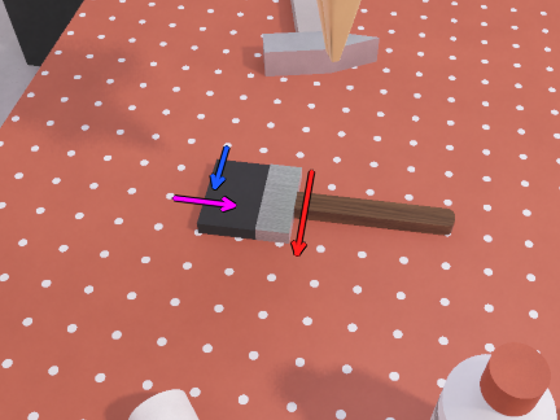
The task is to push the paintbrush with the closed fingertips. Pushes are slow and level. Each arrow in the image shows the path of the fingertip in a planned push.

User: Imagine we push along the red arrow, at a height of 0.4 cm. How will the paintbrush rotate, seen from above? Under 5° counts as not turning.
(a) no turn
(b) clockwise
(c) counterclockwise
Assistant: b
